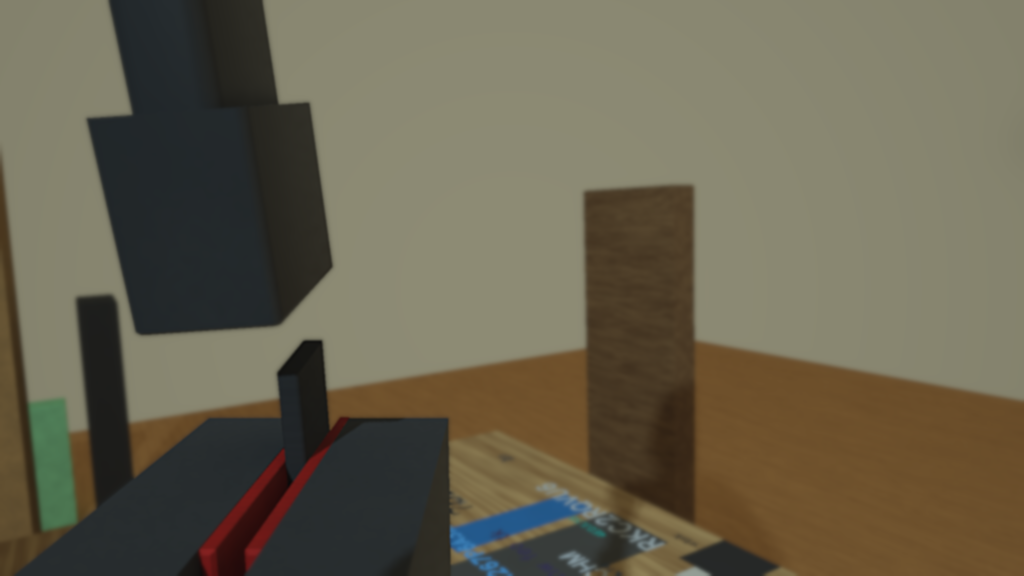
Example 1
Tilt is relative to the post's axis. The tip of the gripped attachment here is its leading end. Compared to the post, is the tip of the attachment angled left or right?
Right.
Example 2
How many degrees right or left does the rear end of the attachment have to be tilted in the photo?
4° right.
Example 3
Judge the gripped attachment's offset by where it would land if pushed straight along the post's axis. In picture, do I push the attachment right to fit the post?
Yes
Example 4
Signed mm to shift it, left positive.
-5.0 mm
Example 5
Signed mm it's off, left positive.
5.0 mm
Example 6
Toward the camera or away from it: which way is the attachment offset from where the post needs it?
Toward
